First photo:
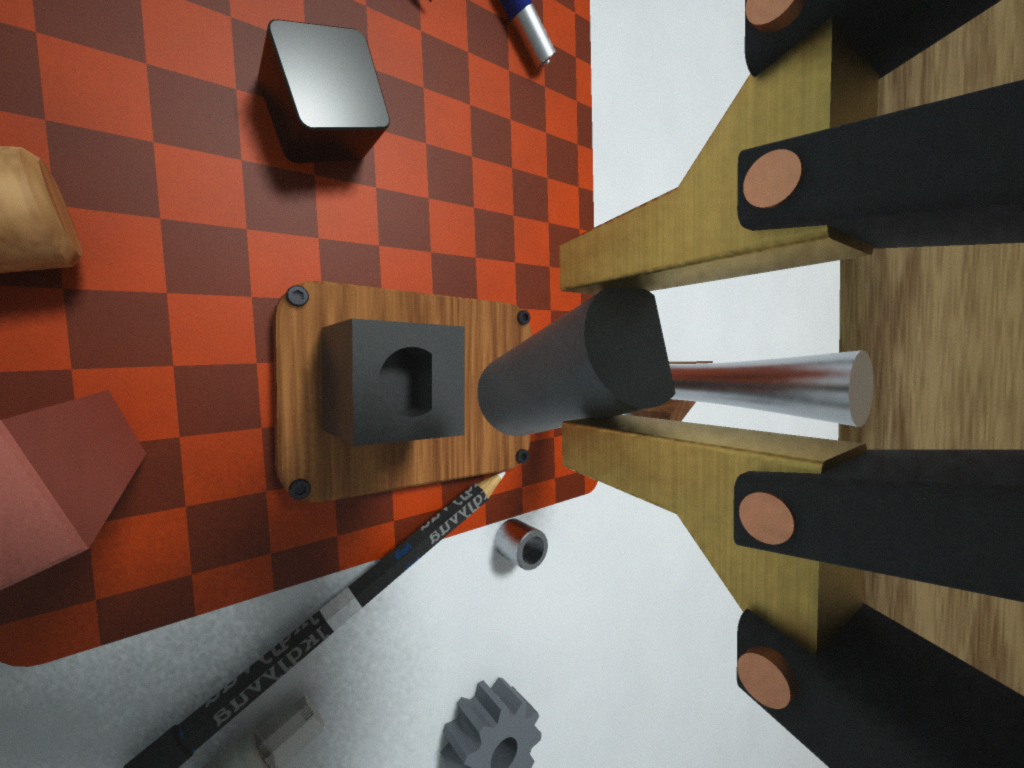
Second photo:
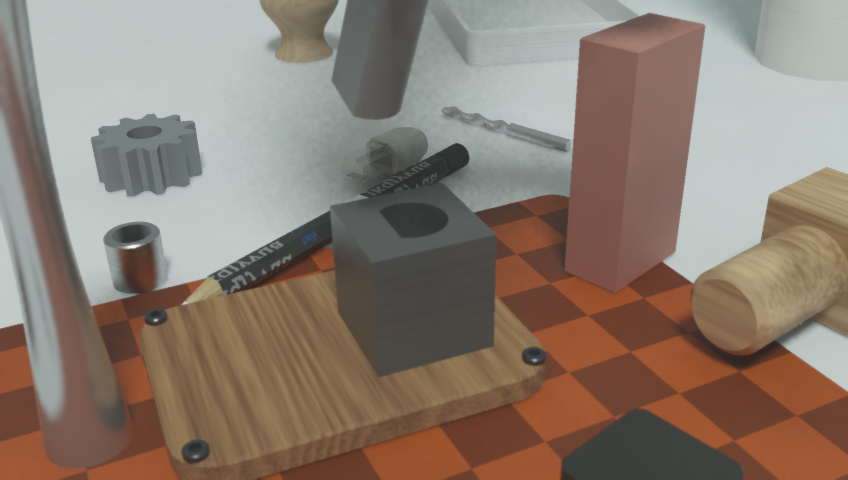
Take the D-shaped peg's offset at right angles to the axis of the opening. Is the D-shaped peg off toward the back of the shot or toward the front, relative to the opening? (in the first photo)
Toward the back
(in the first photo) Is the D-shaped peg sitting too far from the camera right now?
Yes
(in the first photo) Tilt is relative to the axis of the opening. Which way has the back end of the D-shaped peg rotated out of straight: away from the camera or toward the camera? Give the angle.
Toward the camera, 11°
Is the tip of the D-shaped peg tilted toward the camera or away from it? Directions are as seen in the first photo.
away
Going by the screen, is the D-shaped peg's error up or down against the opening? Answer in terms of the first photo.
The error is down on the screen.
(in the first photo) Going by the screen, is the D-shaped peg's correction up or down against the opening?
The correction is up on the screen.
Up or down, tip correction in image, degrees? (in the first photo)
Up 13°
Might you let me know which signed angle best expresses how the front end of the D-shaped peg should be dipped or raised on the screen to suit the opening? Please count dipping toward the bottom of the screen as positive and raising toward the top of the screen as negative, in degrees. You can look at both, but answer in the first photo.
-13°
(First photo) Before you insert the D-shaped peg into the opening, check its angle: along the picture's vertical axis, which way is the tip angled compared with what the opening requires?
Down
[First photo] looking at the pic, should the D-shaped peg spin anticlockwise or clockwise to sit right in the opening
clockwise
